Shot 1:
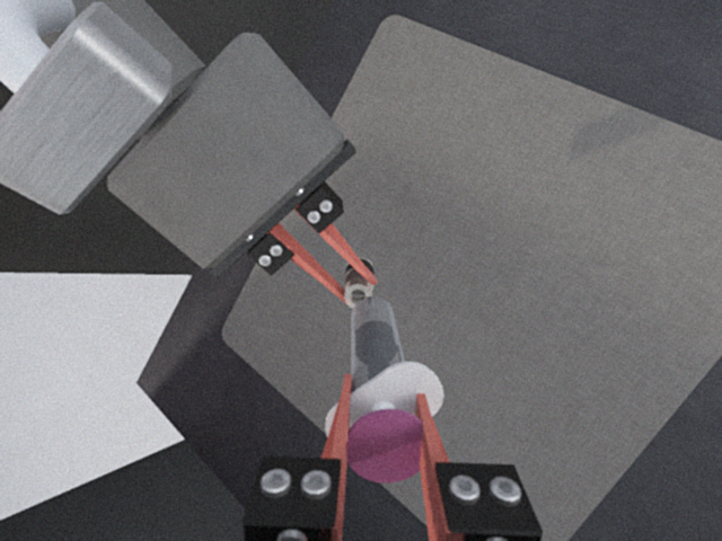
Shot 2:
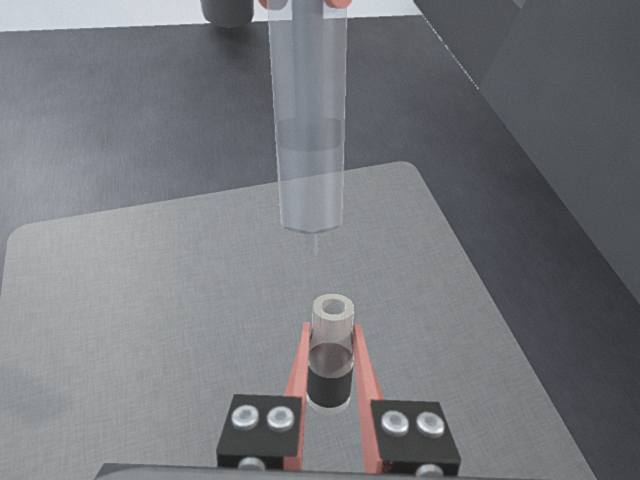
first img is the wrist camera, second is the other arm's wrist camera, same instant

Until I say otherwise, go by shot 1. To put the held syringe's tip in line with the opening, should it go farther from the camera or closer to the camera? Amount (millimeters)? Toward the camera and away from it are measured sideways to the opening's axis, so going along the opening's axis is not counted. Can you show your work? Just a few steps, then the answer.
Shot 1: leading end at [371, 305], opening at [357, 296]
Shot 2: leading end at [312, 253], opening at [333, 306]
Let g be the gap along the axis, d the offset away from shot 1's camera, and s the offset to the right in shot 1
s ≈ 6.9 mm
In shot 1 it looks 3.6 mm out along the axis: 0.37 g + 0.93 d - 0.04 s = 3.6
In shot 2 it looks 16.3 mm out along the axis: 0.78 g + 0.48 d + 0.41 s = 16.3
Solving: g = 19.5 mm, d = -3.6 mm
=> 3.6 mm farther
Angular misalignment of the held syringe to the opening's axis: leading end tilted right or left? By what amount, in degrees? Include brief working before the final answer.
Leading end at [371, 305]
50 mm back along its center line: [377, 358]
If it were straight, that would be at [371, 358]
The difference has a component of 6.2 px right
At about 2.72 px/mm, that's 6.2 / 2.72 = 2.3 mm
Its rear end leans asin(2.3 / 50) = 3° that way, so its leading end points left
=> 3° left
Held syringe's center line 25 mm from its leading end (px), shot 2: [310, 179]
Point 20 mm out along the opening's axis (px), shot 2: [336, 256]
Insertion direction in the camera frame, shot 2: [-0.03, 0.88, 0.48]
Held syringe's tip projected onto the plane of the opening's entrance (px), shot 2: [311, 302]
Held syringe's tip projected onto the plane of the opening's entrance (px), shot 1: [371, 290]
